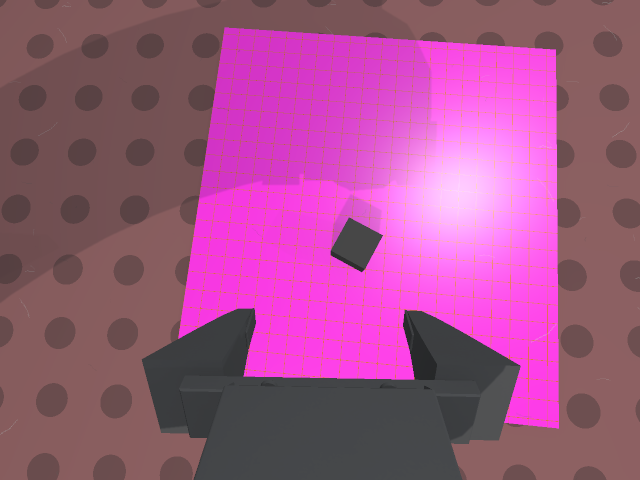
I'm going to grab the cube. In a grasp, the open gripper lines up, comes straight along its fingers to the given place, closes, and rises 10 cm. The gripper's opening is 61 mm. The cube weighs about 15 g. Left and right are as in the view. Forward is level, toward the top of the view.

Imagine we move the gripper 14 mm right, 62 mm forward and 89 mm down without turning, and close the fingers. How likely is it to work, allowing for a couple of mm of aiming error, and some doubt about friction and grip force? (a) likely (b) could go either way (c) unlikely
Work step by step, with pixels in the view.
Open fingertips: [304, 216] and [396, 217]
Their height above the table: 25 mm
Way in: clear.
The fingers overlap it by 3 mm from their tips.
They meet a corner or a slope.
That's too steep for friction to hold.
Answer: c
